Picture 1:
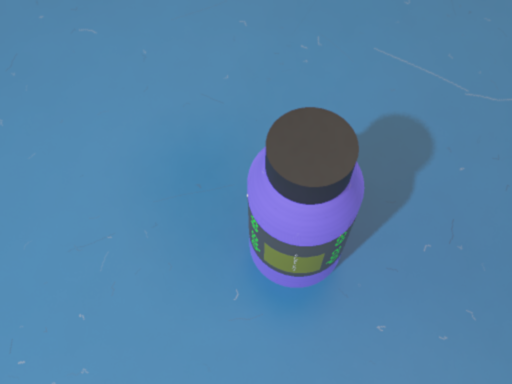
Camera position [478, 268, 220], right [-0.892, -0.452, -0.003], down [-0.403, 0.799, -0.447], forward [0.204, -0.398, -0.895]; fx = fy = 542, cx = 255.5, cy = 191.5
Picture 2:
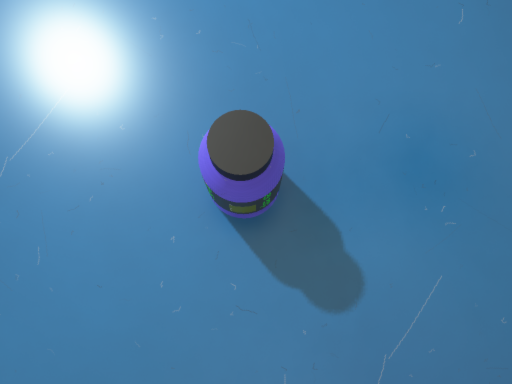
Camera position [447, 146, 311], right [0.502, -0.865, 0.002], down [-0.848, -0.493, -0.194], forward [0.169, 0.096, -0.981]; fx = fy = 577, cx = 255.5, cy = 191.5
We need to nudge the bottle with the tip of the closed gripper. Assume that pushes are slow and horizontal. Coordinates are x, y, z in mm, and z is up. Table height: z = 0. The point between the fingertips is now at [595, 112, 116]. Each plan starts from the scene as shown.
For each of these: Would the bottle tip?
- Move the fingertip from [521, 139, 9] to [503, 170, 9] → No.
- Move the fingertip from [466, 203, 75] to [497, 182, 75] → Yes.
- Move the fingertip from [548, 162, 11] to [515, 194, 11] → No.
